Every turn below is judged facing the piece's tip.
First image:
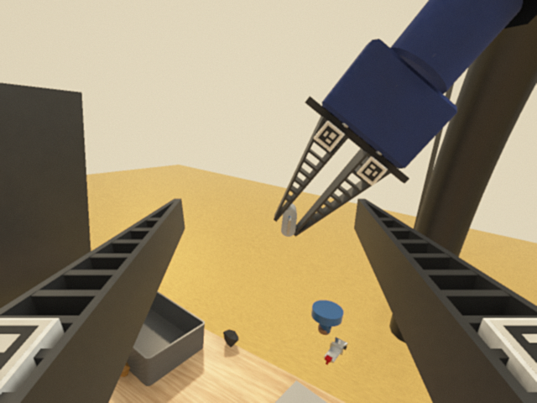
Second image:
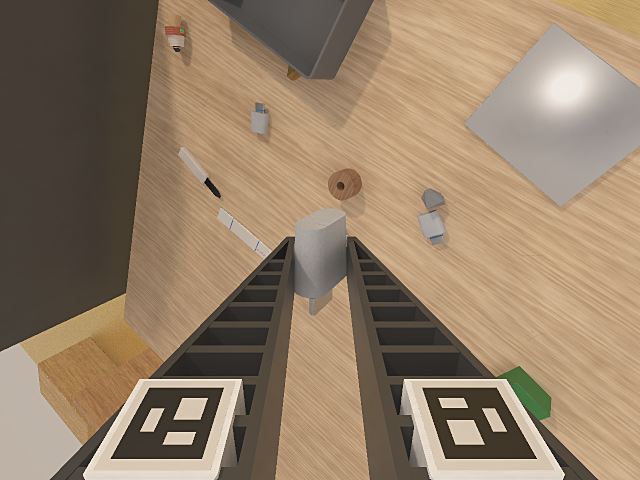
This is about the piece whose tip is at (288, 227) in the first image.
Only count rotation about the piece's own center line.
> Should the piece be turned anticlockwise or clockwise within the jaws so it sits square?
clockwise
